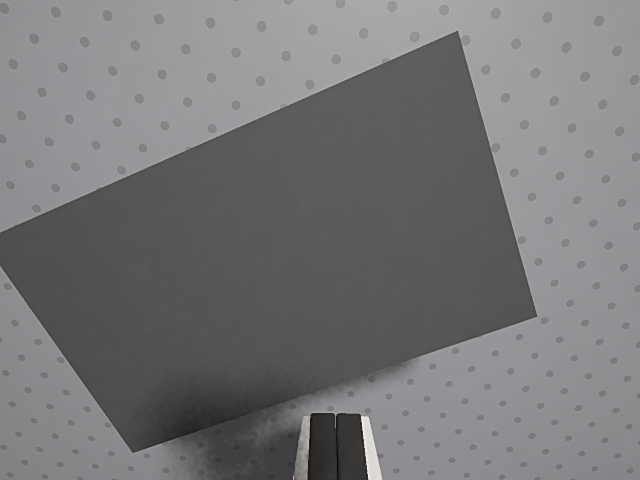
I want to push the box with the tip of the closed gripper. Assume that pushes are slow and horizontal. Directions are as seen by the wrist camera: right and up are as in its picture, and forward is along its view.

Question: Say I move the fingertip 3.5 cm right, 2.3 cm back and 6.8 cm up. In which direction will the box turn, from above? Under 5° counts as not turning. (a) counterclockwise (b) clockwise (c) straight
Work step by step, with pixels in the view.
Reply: The push goes from (335, 445) to (484, 209).
In the view, it goes mostly up.
The center of mass is at (280, 236). Projected to the push's height, it's at (268, 271).
The push's line passes right of the center of mass.
Pushing up, right of the center of mass, turns it counterclockwise.
Answer: a

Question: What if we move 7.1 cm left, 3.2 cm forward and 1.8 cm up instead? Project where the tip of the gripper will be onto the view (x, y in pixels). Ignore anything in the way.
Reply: (143, 355)

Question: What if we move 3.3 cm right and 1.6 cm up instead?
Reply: (445, 390)

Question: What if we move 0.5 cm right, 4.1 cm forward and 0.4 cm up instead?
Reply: (344, 383)

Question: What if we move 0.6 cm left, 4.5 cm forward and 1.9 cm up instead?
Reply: (315, 343)

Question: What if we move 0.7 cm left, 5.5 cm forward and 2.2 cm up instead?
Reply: (314, 328)

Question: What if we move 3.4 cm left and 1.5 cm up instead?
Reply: (220, 395)

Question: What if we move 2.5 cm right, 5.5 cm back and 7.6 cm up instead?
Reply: (505, 146)
